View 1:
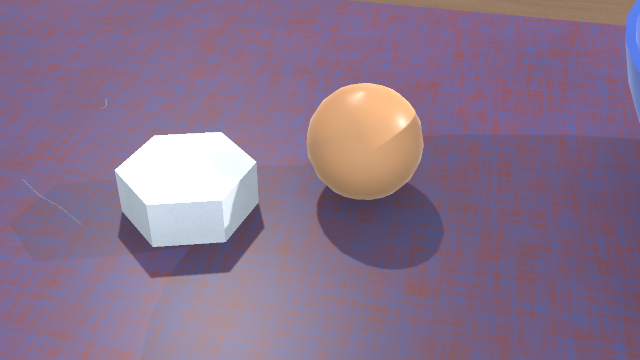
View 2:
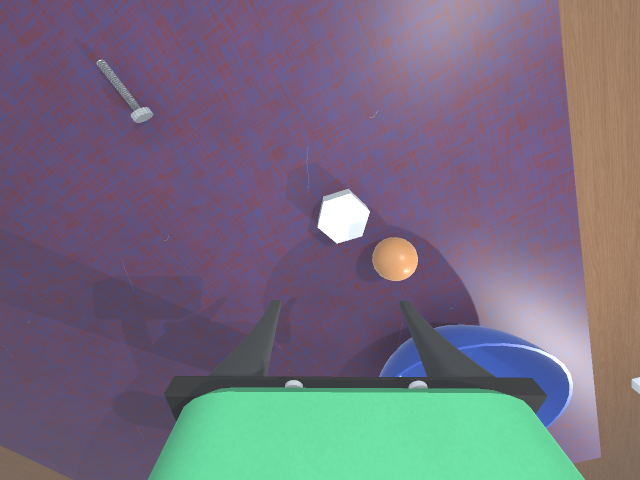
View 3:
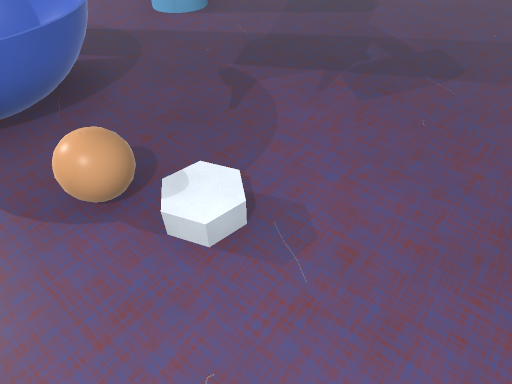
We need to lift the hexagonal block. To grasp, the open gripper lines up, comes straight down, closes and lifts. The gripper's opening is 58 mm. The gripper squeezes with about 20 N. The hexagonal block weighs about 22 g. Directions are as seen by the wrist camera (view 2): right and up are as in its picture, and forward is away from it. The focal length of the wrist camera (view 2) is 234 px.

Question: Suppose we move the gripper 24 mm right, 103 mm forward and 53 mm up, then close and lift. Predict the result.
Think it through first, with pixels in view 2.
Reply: Open fingertips: (324, 216) and (387, 216)
Their height above the table: 3 mm
Way in: a finger hits the hexagonal block at (321, 219).
Answer: A finger hits the hexagonal block on the way in.
